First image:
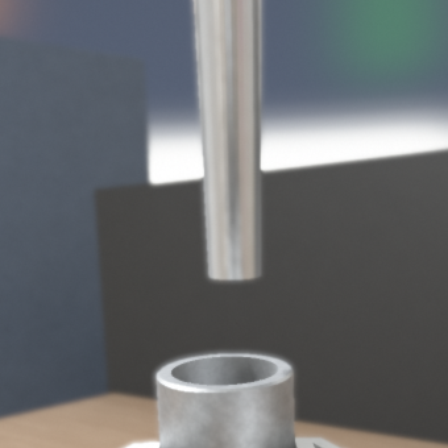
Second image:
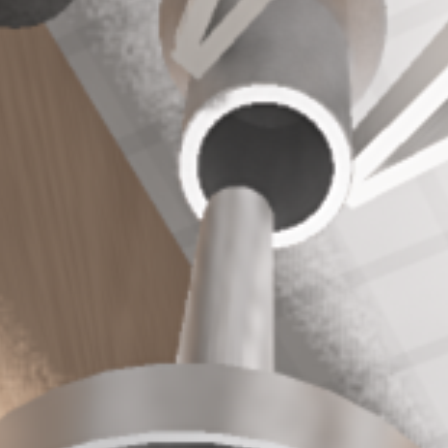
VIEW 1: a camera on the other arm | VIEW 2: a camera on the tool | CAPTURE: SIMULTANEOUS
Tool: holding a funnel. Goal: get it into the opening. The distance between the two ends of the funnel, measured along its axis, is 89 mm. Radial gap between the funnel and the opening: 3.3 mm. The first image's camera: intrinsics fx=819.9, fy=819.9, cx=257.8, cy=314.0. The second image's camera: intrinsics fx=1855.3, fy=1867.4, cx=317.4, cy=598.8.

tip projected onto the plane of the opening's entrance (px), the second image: (241, 169)
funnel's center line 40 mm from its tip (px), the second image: (222, 391)
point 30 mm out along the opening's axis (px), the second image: (259, 278)
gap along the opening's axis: 15 mm
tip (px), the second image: (237, 220)
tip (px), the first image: (235, 275)
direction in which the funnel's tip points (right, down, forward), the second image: [0.00, -0.59, 0.81]
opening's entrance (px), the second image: (265, 168)
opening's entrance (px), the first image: (224, 369)
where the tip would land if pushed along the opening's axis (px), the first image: (238, 366)
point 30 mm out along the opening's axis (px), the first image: (218, 179)
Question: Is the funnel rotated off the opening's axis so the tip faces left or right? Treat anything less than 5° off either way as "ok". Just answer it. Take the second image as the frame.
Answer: ok
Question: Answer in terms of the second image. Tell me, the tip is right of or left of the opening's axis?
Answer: left
